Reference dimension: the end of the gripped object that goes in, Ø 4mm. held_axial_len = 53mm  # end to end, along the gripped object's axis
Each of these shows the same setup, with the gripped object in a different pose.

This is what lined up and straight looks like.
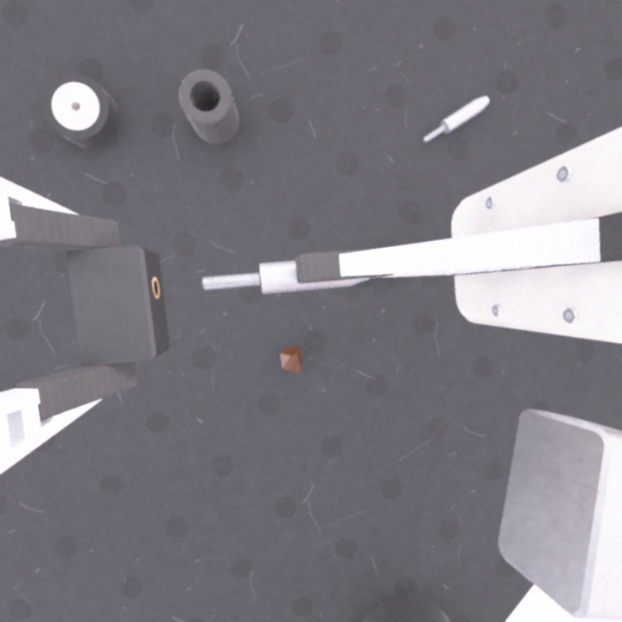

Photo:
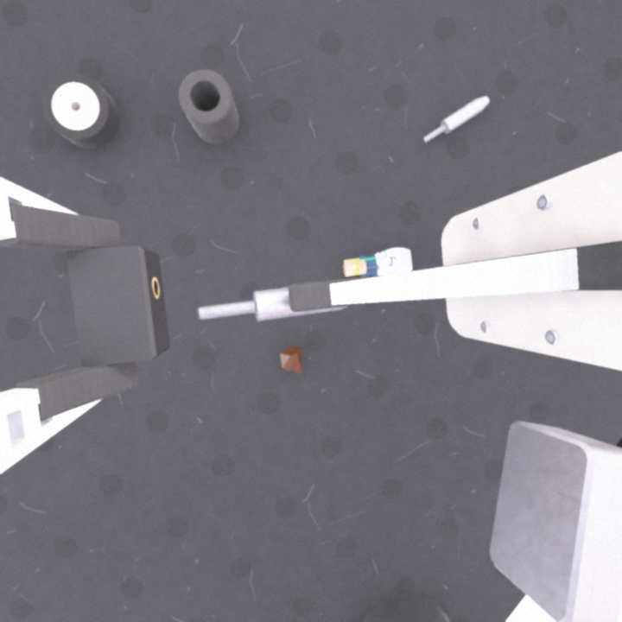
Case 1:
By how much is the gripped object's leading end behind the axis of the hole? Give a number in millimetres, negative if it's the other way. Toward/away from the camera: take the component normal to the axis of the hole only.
0.0

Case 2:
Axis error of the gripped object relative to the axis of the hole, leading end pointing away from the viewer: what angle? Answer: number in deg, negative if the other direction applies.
-7

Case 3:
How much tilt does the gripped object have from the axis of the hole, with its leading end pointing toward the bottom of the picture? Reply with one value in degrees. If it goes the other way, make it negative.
+1

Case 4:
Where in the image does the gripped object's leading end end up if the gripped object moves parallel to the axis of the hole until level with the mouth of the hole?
[159, 317]

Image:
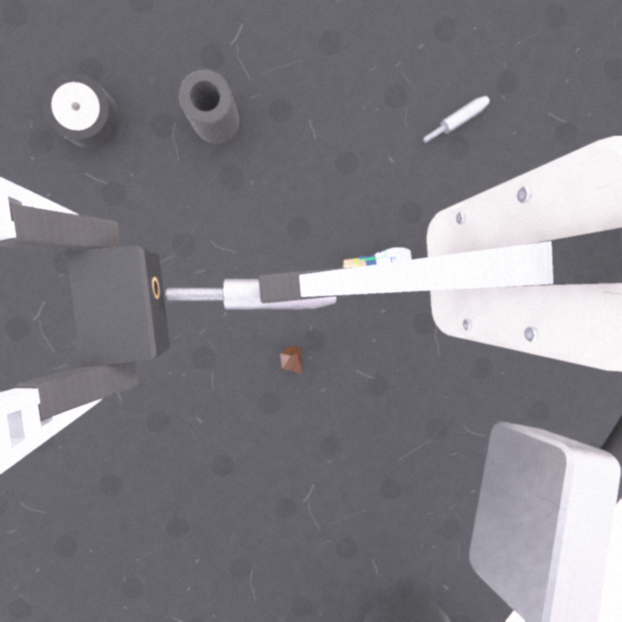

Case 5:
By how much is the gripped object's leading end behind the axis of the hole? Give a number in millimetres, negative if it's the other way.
+2.6

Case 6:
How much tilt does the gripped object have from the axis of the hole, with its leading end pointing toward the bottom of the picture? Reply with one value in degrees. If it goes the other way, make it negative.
-5

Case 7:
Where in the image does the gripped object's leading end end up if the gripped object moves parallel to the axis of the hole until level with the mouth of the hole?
[159, 295]

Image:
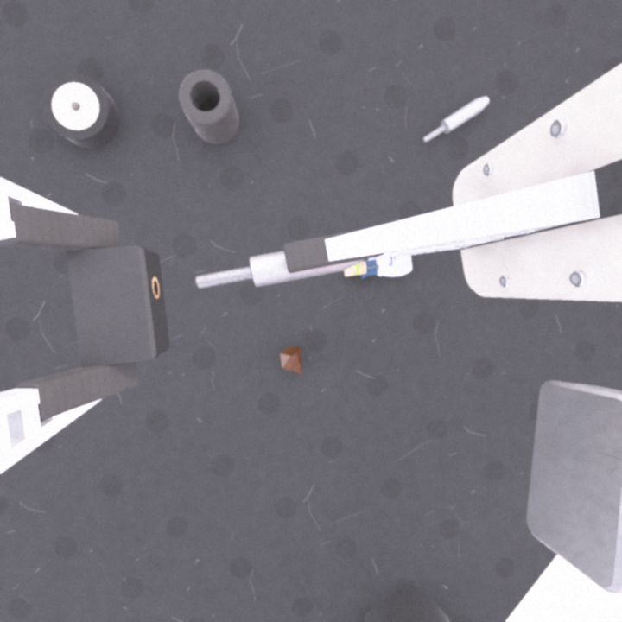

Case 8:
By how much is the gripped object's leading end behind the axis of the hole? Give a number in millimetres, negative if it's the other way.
+2.7

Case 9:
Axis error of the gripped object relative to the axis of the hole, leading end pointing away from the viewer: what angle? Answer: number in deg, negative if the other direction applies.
+4

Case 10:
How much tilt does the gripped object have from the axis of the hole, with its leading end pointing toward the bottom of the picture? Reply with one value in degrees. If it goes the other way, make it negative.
+6

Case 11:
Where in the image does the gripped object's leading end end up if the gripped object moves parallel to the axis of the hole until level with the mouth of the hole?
[158, 285]

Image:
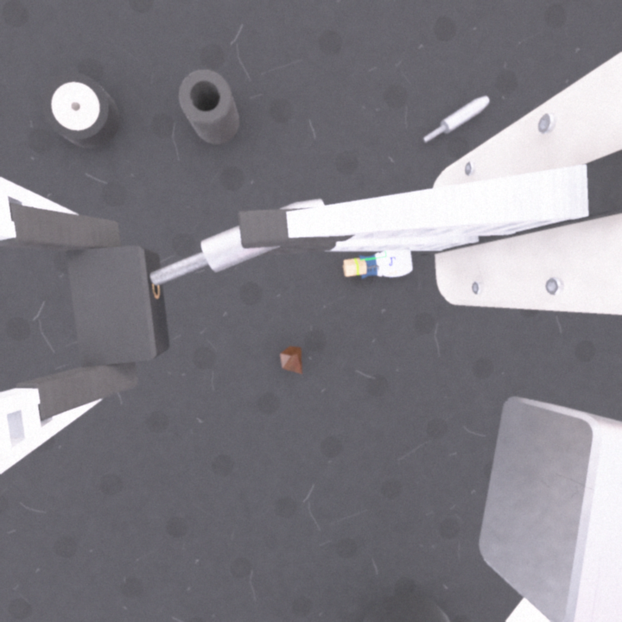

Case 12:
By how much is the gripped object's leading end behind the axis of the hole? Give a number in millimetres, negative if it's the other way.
-4.6

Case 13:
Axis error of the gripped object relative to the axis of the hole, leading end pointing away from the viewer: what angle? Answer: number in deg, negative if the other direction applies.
+9

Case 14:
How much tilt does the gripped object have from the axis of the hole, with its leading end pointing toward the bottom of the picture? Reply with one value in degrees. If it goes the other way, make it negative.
+17

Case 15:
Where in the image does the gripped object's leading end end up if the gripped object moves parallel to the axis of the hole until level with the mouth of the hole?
[150, 280]

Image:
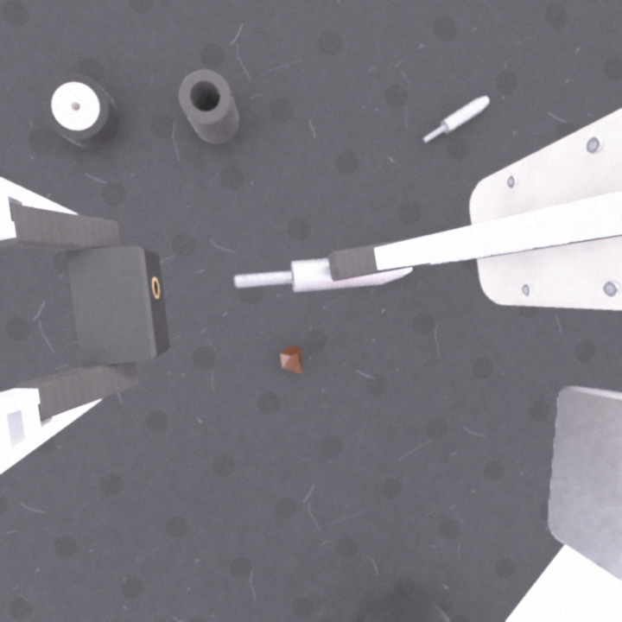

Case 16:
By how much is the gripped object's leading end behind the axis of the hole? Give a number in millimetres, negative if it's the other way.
-2.8

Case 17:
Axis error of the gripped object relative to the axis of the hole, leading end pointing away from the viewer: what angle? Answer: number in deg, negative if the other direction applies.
0

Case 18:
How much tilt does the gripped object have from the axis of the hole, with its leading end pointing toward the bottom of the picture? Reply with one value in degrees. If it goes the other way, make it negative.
0

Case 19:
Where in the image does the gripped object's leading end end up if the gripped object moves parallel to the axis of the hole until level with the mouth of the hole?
[153, 288]

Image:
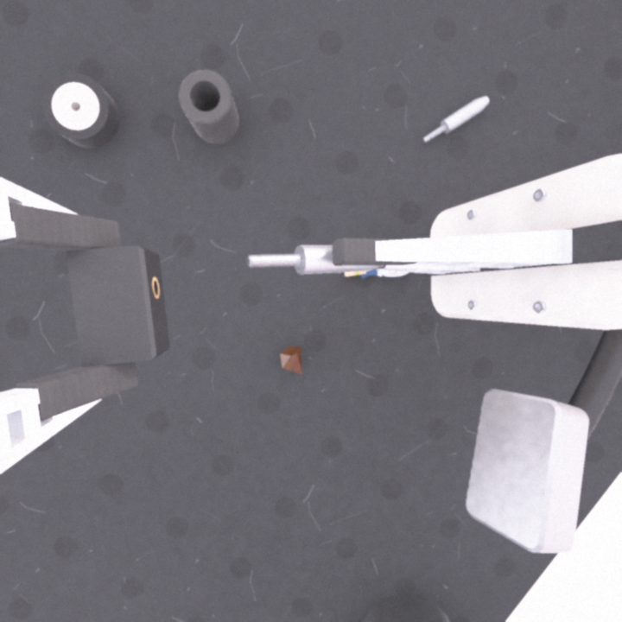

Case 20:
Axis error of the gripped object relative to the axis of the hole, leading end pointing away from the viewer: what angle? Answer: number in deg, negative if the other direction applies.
-19

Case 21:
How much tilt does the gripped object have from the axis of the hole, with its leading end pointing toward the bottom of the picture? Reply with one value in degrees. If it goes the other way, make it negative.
-2

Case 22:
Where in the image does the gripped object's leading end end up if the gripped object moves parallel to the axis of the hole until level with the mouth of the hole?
[153, 268]

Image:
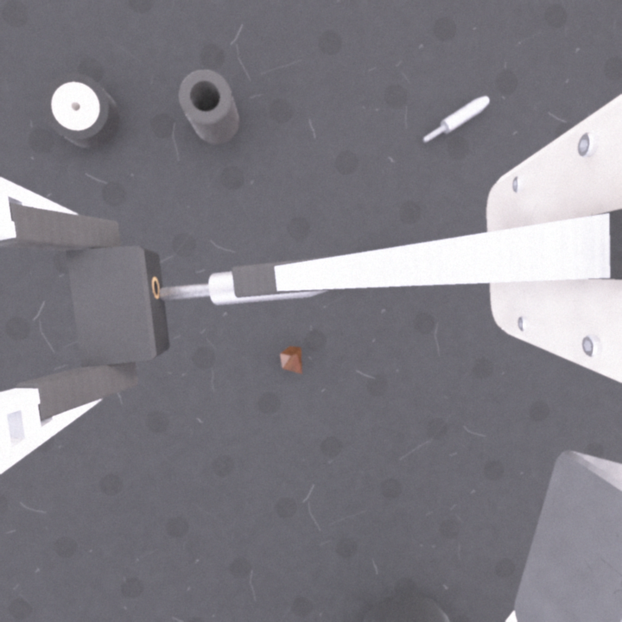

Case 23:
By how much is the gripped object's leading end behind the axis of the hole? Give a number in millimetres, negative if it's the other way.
+3.3

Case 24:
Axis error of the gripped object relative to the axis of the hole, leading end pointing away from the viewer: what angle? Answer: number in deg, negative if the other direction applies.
+17

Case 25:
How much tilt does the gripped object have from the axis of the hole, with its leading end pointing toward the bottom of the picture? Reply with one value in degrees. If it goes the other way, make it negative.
+1

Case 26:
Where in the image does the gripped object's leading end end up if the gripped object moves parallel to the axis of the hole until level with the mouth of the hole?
[159, 294]
